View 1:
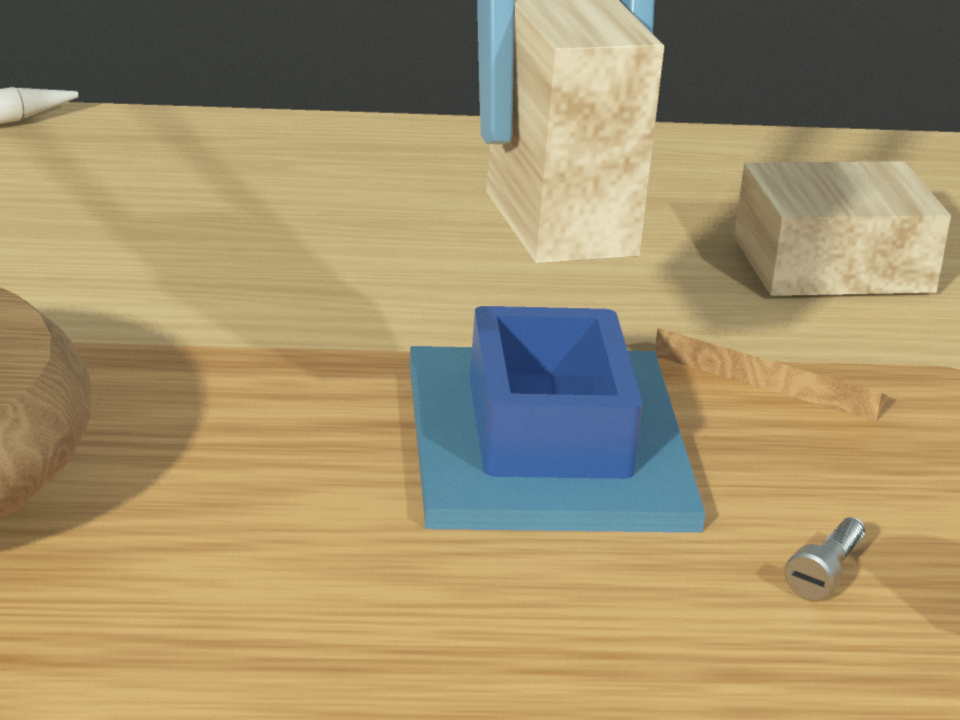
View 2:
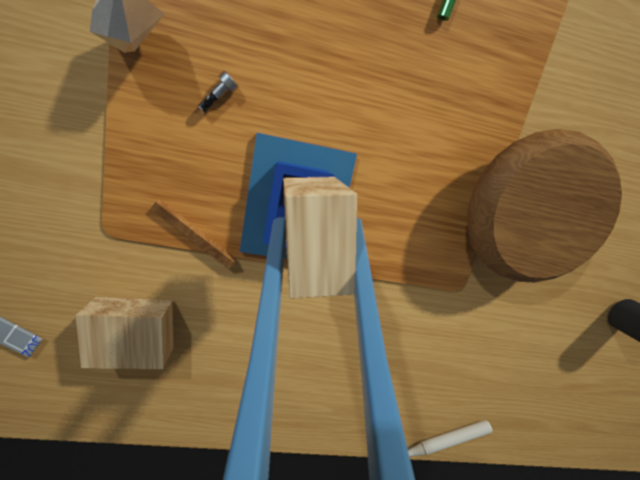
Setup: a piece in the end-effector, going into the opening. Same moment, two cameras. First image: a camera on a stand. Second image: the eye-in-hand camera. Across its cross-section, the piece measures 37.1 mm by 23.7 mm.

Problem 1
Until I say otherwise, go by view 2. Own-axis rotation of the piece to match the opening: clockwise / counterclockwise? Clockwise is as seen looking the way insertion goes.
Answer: Clockwise
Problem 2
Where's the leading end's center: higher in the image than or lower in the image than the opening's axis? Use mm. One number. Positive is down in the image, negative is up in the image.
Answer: -4
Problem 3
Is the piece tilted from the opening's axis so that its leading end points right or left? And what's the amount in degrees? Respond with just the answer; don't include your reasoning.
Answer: 0 degrees
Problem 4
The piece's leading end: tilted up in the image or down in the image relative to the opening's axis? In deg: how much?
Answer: 0 degrees
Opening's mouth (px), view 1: (555, 354)
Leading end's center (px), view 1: (560, 223)
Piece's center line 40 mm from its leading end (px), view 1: (577, 54)
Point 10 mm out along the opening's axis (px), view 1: (559, 316)
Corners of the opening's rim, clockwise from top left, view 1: (496, 315), (597, 318), (618, 395), (510, 393)
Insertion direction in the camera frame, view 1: [-0.07, 0.88, 0.48]
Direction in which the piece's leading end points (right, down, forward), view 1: [-0.07, 0.88, 0.48]
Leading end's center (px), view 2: (309, 216)
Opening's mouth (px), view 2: (298, 209)
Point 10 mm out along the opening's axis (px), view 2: (299, 213)
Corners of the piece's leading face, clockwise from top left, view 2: (283, 178), (334, 177), (334, 251), (286, 253)
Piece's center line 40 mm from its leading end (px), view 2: (319, 240)
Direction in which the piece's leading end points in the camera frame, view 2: [-0.12, -0.29, 0.95]
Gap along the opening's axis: 36 mm
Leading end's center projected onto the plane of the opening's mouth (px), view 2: (304, 202)
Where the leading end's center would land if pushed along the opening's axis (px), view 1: (547, 364)
